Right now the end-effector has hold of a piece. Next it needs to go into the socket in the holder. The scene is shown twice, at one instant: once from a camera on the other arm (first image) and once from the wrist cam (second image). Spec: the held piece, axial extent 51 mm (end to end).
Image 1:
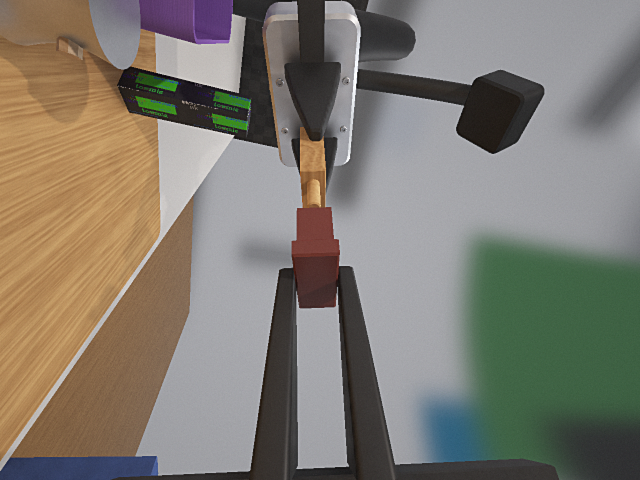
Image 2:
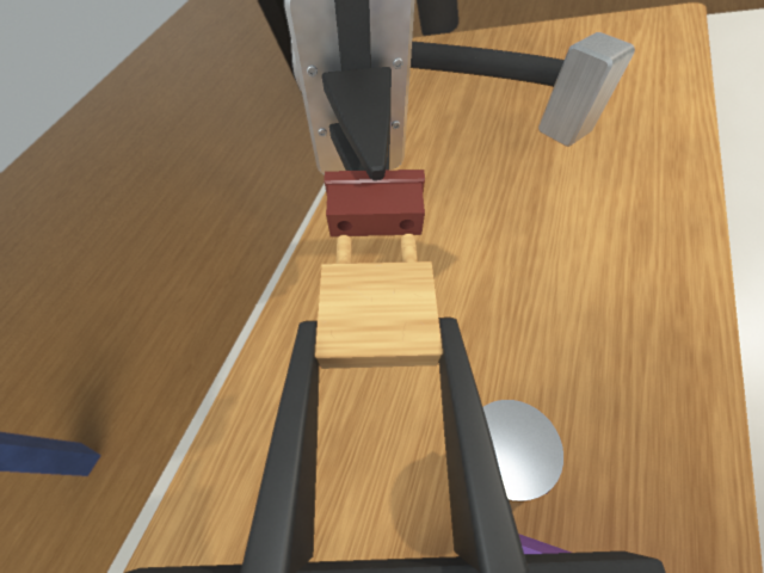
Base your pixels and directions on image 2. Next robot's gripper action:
It's lined up and straight, so slide it straight in.
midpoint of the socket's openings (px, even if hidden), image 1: (315, 238)
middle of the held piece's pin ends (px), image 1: (314, 227)
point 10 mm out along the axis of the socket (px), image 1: (314, 221)
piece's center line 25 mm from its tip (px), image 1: (313, 190)
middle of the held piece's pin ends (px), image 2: (376, 238)
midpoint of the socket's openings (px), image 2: (375, 225)
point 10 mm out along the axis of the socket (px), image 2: (376, 244)
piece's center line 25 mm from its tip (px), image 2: (377, 292)
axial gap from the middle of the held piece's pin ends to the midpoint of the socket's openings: 6.6 mm
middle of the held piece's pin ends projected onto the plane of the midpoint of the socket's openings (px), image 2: (375, 225)
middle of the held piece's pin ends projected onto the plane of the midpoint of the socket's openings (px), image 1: (315, 238)
